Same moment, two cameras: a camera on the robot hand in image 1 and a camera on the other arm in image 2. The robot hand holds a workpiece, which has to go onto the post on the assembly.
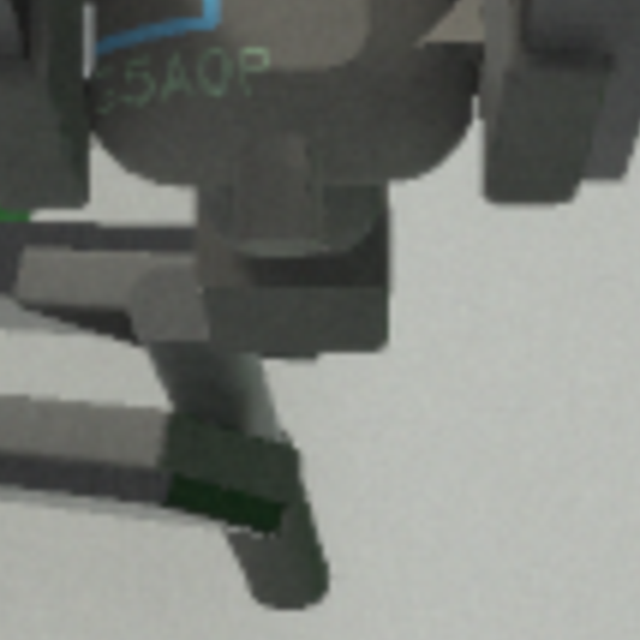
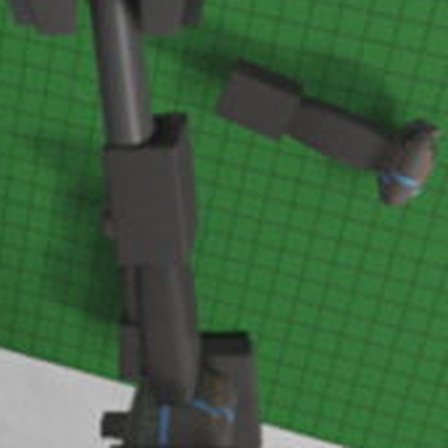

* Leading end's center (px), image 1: (298, 285)
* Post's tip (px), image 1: (185, 303)
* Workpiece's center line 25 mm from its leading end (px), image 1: (292, 205)
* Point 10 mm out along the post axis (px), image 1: (174, 274)
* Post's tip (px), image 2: (129, 132)
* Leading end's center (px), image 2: (146, 129)
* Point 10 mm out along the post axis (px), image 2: (135, 186)
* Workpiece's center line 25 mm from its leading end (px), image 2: (160, 251)
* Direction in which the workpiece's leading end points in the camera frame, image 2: [-0.11, -0.95, -0.29]
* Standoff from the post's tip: 3.6 mm
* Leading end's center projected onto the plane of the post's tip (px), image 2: (144, 111)
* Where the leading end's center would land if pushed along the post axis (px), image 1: (300, 295)
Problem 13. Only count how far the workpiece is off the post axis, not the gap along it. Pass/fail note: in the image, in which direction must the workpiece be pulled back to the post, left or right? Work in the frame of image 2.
Left
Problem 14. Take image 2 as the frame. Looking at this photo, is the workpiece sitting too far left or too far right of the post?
It's sitting too far right.
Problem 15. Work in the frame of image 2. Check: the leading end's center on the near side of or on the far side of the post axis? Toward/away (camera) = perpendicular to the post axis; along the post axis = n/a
Far side
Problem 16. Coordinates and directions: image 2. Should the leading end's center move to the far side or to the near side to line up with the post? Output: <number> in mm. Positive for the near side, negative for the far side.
11.0
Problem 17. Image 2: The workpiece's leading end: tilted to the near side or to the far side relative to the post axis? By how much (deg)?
2 deg to the near side
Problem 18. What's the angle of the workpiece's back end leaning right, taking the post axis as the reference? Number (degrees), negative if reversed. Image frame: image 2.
0
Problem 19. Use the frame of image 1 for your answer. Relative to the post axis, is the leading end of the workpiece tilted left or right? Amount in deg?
2 deg left
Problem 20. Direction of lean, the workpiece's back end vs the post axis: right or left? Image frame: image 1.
Right
